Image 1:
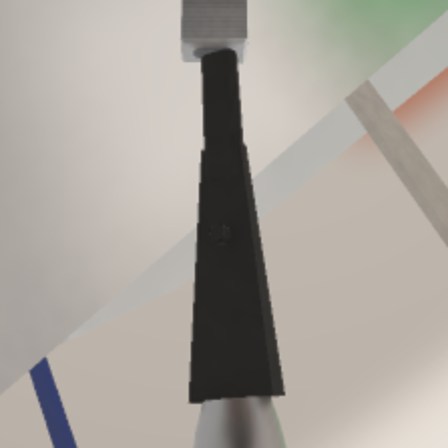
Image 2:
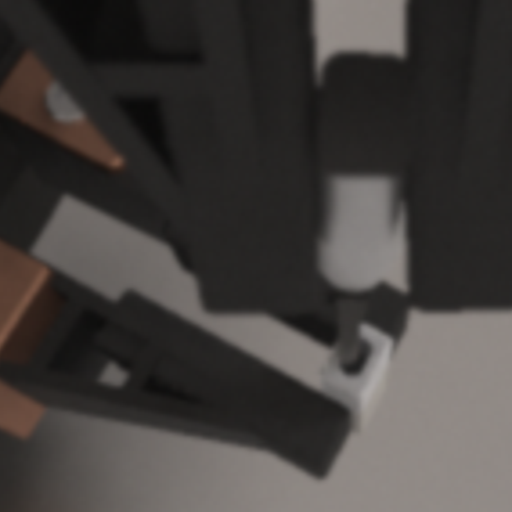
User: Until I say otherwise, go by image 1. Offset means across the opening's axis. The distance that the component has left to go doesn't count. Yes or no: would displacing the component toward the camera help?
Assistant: No
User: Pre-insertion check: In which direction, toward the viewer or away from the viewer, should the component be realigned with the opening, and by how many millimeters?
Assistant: Away from the viewer, 1.2 mm
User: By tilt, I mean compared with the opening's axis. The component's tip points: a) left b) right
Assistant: a
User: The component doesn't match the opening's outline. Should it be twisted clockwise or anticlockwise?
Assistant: clockwise
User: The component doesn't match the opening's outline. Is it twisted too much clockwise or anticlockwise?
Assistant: anticlockwise
